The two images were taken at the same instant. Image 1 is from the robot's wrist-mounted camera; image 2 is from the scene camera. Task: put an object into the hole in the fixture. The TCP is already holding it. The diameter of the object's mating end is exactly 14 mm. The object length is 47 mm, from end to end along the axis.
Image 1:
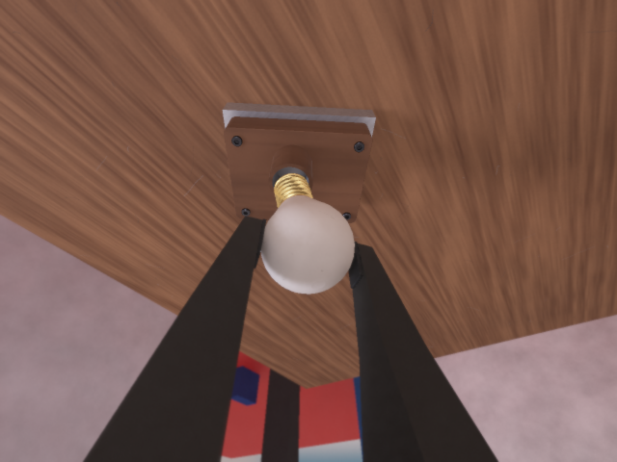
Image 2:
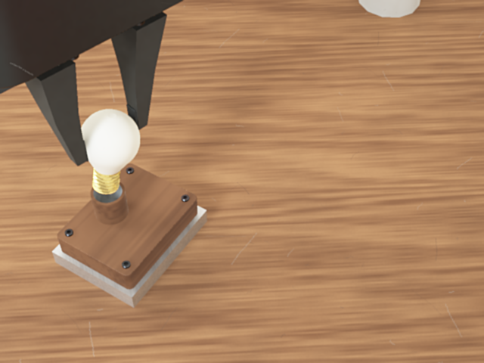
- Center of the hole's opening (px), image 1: (290, 183)
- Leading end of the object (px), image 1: (291, 186)
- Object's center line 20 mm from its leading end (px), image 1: (300, 221)
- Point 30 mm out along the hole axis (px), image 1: (286, 232)
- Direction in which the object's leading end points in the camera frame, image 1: [-0.21, -0.71, 0.67]
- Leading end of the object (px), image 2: (105, 186)
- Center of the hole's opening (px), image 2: (107, 191)
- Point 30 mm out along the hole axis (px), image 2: (99, 153)
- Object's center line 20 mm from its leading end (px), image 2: (108, 157)
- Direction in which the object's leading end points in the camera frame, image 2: [-0.18, 0.75, 0.64]
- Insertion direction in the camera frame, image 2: [0.00, 0.66, 0.75]
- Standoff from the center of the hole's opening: 4 mm
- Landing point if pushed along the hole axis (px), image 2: (106, 190)
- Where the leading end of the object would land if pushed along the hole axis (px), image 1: (291, 181)
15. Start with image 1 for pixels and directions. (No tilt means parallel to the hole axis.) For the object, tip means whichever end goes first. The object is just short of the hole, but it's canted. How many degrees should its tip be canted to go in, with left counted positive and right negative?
-13°
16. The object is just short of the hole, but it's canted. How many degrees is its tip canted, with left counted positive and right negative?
+13°
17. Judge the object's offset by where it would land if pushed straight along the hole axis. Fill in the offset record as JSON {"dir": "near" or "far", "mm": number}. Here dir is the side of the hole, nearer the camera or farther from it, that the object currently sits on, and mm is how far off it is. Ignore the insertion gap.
{"dir": "near", "mm": 1}
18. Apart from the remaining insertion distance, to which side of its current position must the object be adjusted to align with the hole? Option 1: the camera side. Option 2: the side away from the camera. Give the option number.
2
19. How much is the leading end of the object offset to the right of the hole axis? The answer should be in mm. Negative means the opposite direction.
0
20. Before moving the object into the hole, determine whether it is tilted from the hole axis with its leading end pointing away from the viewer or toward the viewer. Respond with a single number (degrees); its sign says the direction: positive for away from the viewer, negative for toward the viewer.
-4
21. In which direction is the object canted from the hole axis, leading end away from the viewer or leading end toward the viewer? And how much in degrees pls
Toward, 4 degrees
